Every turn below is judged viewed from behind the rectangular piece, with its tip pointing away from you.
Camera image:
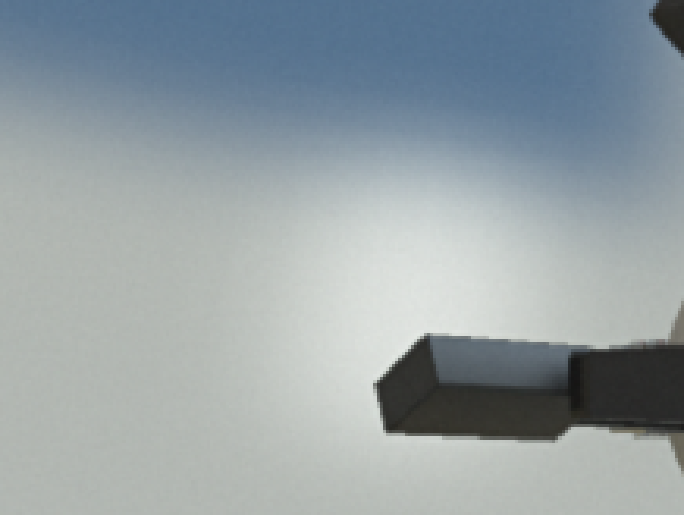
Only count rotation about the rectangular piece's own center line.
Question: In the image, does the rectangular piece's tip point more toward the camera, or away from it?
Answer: Toward
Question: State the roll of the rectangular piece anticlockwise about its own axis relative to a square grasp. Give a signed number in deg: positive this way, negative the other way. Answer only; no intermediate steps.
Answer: -27
